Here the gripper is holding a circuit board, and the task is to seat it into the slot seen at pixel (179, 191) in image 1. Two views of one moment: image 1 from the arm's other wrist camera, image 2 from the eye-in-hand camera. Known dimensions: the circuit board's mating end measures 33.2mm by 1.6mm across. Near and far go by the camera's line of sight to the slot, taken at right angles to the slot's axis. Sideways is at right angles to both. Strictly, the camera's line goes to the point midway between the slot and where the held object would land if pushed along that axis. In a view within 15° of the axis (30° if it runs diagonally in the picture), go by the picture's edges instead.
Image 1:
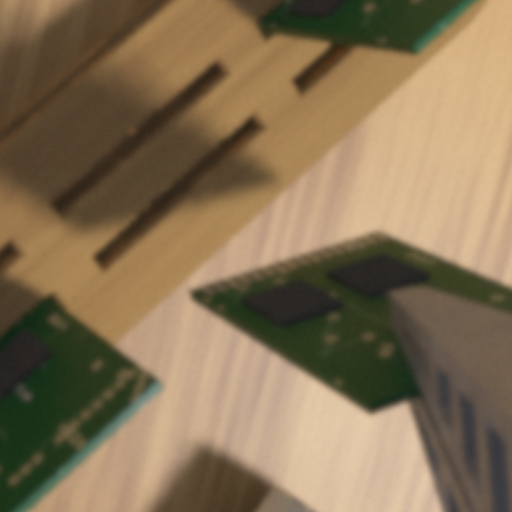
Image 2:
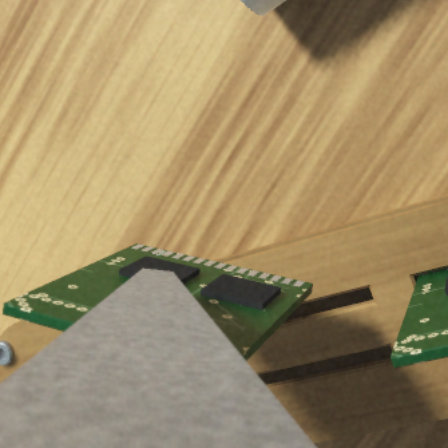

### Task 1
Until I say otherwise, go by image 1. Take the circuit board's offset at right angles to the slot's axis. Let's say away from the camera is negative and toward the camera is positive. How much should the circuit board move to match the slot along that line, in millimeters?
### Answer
+14.5 mm

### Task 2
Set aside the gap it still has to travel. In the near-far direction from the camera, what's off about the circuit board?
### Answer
It's too far from the camera.

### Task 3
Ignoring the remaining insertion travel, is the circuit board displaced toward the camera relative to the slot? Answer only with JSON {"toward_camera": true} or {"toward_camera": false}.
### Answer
{"toward_camera": false}

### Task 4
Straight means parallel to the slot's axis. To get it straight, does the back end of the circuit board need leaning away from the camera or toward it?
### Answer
Toward the camera

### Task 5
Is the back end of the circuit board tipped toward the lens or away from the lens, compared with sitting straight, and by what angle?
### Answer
Away from the lens, 3°

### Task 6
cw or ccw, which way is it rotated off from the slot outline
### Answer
cw

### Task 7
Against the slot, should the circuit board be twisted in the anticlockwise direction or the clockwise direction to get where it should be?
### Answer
anticlockwise

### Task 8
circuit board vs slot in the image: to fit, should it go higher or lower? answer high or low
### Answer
high

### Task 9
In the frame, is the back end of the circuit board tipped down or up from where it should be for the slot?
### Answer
down
